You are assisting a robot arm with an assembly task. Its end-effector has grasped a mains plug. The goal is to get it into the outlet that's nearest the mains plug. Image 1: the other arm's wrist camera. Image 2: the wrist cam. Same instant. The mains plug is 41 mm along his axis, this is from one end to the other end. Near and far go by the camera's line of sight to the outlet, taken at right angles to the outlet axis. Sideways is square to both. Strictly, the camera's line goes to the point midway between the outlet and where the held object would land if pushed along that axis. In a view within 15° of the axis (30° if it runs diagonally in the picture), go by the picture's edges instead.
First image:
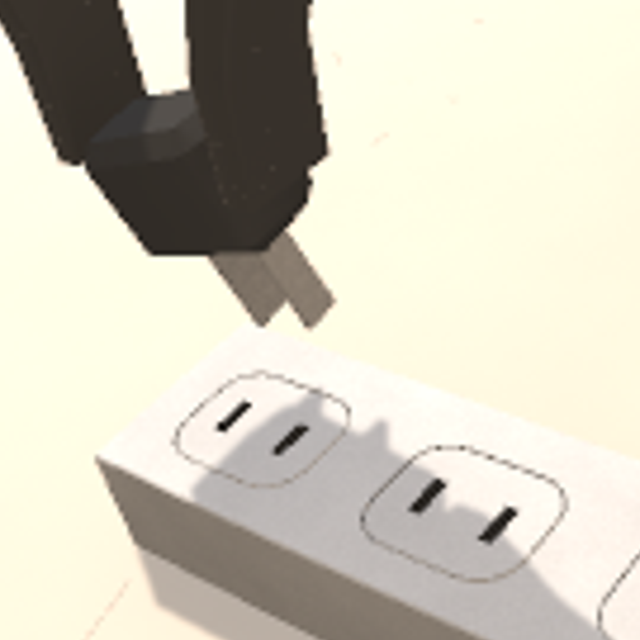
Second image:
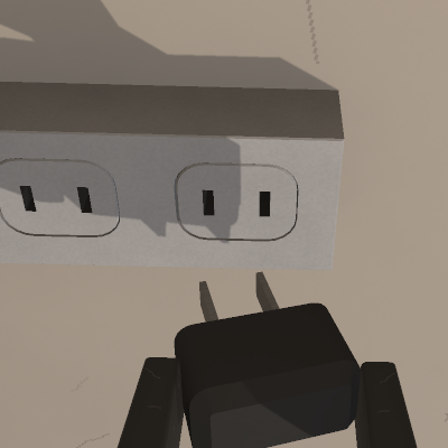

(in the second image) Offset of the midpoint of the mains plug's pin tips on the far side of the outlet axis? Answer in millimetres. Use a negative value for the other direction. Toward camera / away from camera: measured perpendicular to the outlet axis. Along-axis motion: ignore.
13.2
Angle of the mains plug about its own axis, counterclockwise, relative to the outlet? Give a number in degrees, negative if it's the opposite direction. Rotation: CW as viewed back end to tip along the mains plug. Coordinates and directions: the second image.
0
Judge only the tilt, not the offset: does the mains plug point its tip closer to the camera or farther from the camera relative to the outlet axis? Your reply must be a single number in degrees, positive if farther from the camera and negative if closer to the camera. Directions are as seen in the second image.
11
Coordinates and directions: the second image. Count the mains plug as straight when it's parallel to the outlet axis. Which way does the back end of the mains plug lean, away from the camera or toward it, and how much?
Toward the camera, 11 degrees.
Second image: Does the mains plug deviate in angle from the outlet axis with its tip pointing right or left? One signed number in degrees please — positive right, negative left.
-16
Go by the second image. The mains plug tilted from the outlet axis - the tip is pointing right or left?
Left
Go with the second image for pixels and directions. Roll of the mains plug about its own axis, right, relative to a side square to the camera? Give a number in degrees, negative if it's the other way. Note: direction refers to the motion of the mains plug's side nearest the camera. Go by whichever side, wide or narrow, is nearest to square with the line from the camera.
15
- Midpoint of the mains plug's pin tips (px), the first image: (297, 315)
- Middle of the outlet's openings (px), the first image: (261, 427)
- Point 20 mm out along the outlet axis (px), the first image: (227, 329)
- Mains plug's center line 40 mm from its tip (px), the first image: (155, 116)
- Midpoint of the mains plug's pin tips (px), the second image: (231, 287)
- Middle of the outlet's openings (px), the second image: (236, 203)
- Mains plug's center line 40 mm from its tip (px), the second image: (281, 419)
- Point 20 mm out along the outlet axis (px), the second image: (230, 264)
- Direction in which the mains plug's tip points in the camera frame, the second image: [-0.28, -0.44, 0.85]
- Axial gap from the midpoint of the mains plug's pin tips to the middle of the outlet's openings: 13.4 mm
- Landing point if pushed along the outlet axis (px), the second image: (234, 247)
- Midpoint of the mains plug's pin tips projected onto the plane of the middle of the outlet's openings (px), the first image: (316, 379)
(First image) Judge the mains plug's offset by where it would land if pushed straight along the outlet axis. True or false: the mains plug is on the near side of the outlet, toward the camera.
False
